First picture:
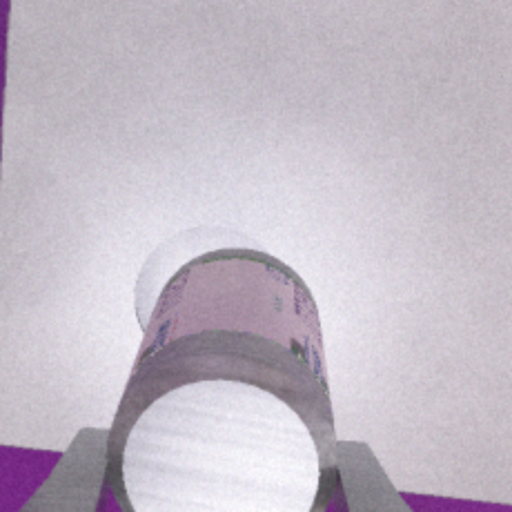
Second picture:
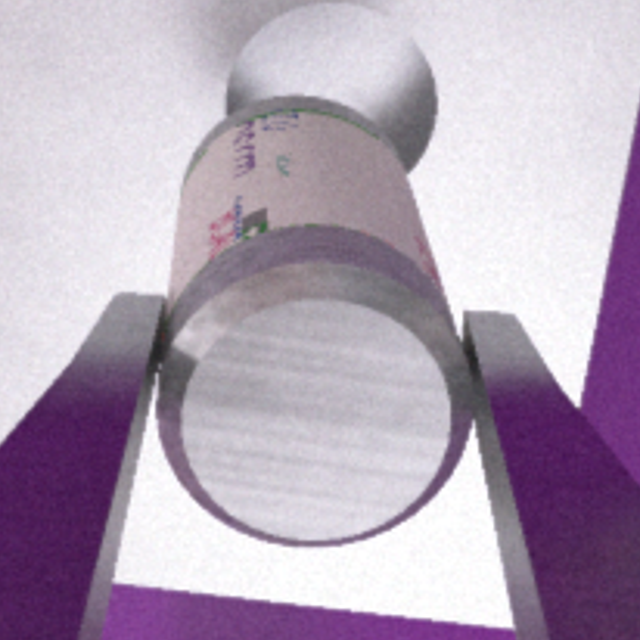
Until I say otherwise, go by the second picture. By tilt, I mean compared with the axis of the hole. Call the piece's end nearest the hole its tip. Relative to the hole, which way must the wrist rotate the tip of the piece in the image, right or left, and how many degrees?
Right, 3 degrees

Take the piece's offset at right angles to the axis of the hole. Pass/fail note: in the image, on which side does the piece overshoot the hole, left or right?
Left

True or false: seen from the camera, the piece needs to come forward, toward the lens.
True
